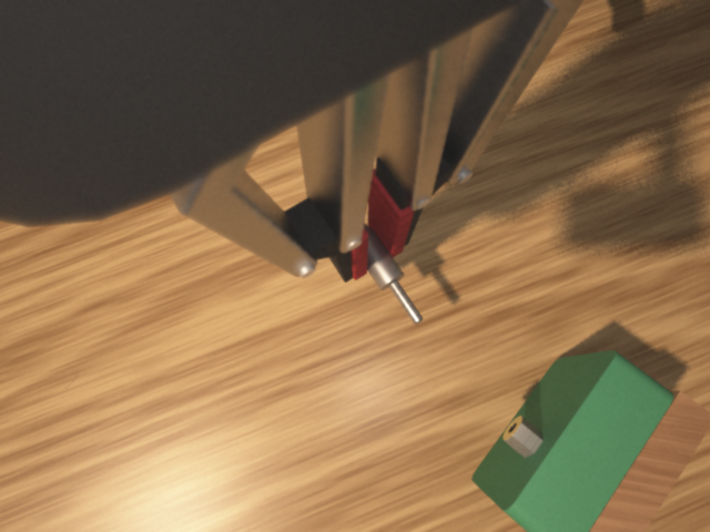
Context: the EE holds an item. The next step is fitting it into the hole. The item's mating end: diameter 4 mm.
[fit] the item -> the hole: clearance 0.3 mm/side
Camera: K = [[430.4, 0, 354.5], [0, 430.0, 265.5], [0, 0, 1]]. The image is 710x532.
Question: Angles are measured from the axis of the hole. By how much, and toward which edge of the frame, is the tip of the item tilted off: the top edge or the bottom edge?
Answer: 17° toward the bottom edge

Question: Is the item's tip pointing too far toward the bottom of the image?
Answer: Yes

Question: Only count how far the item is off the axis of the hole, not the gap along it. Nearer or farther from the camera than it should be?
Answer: nearer

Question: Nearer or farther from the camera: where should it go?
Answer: farther

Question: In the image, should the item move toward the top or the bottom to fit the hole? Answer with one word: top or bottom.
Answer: bottom
